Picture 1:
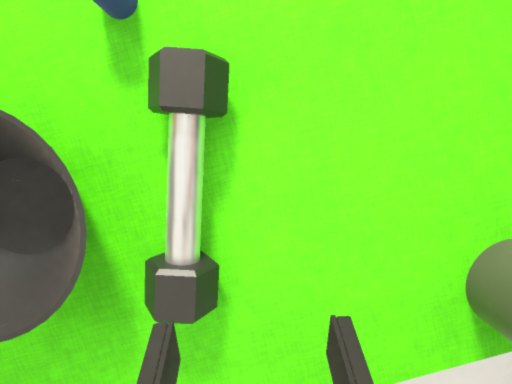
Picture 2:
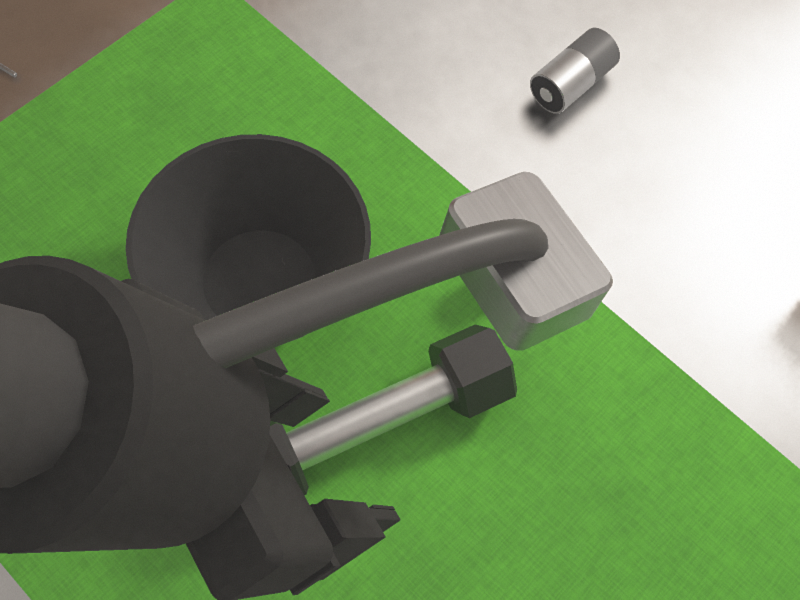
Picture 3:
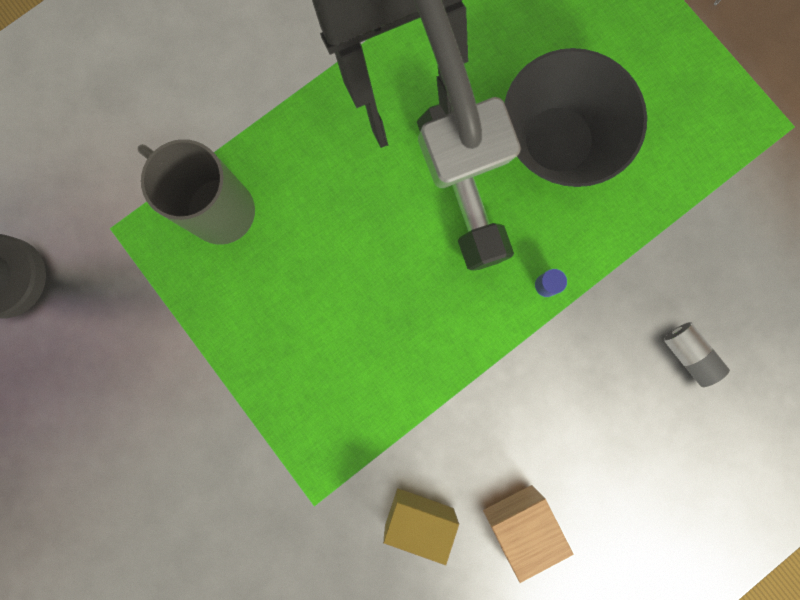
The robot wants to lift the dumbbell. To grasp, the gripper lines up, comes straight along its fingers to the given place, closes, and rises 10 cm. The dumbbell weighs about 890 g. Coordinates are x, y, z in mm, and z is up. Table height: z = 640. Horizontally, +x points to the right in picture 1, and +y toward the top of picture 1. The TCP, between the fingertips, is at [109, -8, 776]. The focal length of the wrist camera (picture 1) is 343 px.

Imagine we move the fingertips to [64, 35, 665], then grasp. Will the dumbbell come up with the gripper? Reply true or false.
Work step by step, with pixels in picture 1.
Open fingertips: [141, 187] and [225, 185]
Their height above the table: 25 mm
Way in: clear.
The fingers overlap it by 15 mm from their tips.
Width at the pads: 24 mm
Once gripped, the pads press on it about 10° from head-on.
Weight: about 890 g
Center of mass: [184, 189]
The pads can hold that.
Answer: true

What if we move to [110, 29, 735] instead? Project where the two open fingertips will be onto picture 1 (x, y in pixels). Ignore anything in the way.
[194, 221] and [312, 217]

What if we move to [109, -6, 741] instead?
[192, 293] and [310, 289]
